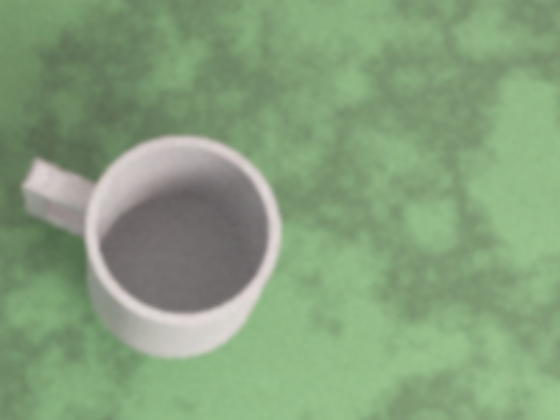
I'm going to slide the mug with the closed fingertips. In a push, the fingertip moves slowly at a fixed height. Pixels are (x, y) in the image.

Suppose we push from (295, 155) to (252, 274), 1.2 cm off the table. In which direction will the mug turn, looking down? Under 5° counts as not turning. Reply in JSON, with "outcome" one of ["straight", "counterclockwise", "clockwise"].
{"outcome": "clockwise"}
